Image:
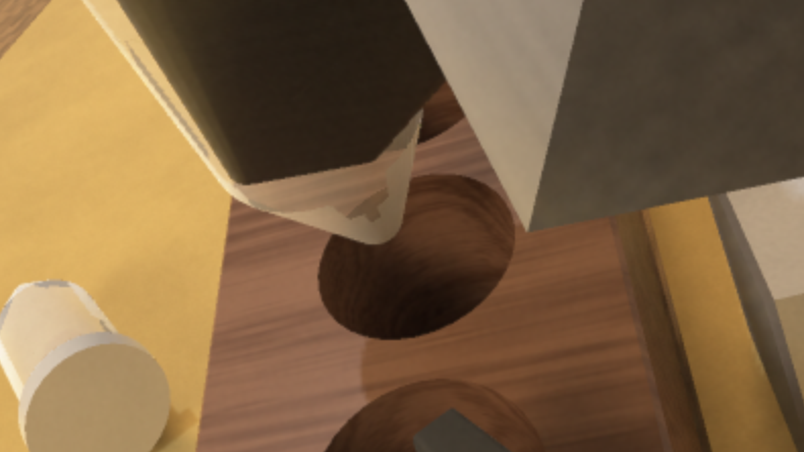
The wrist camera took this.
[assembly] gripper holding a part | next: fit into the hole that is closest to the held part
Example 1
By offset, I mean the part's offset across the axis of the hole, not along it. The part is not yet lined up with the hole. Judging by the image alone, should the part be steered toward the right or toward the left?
Toward the right
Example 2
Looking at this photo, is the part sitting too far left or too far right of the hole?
It's sitting too far left.
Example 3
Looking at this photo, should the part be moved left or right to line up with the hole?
It should be moved right.
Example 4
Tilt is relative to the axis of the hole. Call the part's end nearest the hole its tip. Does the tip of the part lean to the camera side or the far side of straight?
It leans to the far side, by 10°.
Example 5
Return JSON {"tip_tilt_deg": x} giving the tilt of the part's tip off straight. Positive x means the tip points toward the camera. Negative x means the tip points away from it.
{"tip_tilt_deg": -10}
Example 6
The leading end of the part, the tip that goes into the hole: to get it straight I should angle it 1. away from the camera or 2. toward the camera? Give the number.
2
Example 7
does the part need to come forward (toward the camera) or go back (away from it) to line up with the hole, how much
back, 3.0 mm
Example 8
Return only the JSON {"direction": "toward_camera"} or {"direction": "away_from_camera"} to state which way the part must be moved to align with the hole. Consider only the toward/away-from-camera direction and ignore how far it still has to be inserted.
{"direction": "away_from_camera"}
